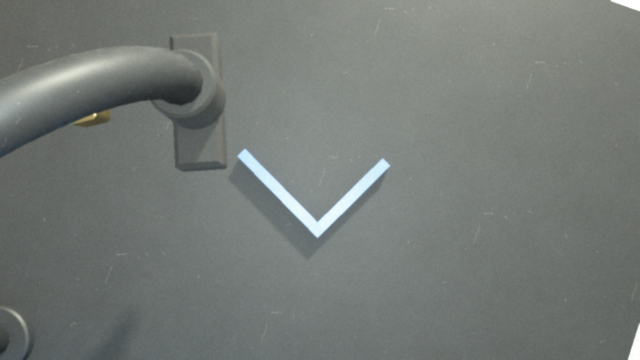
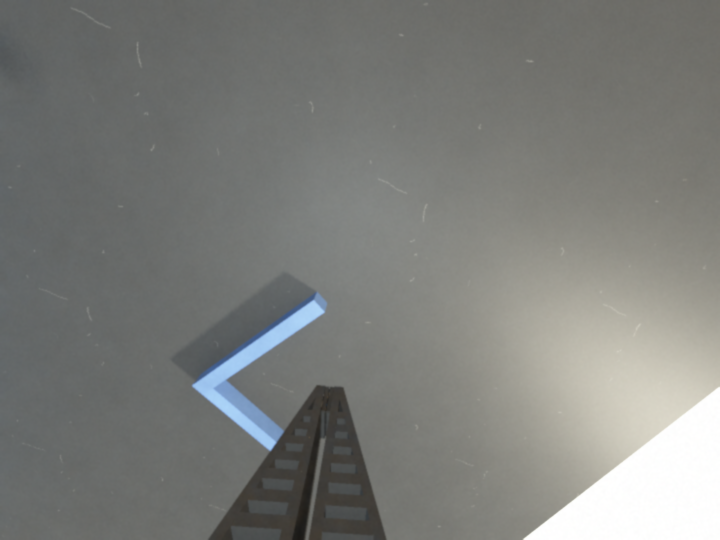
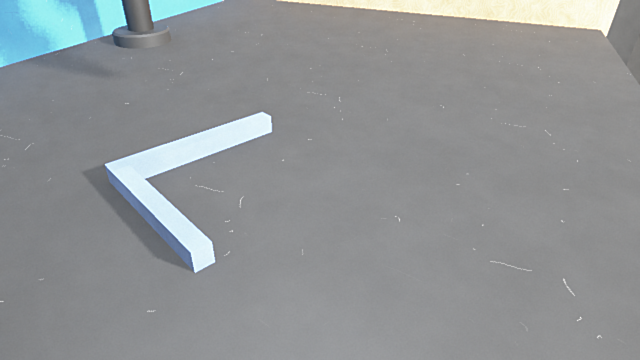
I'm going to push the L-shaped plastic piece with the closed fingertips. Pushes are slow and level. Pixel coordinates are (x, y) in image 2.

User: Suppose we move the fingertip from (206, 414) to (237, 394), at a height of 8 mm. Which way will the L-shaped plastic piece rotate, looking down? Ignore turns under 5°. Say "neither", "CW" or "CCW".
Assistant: neither
